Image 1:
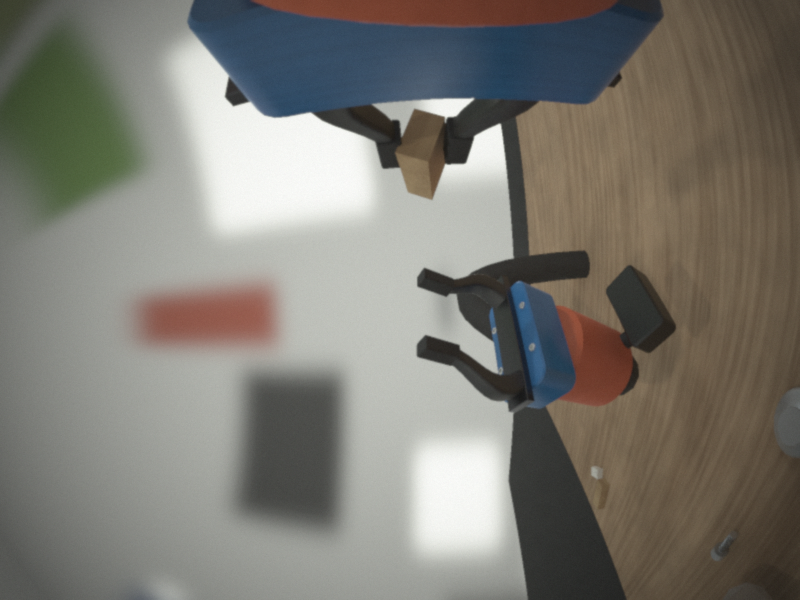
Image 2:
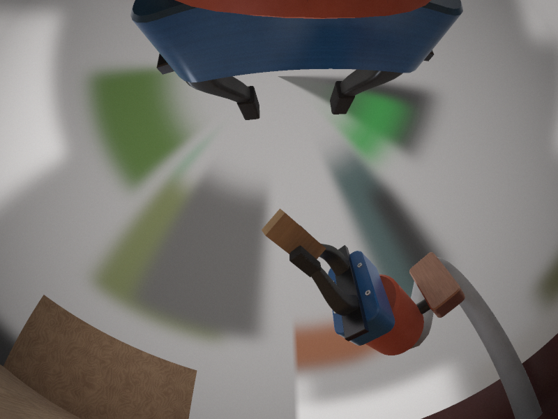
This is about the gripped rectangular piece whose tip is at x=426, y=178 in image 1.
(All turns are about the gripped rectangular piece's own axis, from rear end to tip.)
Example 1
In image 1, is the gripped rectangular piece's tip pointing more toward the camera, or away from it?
Away

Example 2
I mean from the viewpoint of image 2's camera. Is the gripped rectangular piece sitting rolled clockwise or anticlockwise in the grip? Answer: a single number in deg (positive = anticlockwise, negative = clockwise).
24

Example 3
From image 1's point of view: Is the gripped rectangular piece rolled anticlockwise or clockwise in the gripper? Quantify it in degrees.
Clockwise, 24 degrees
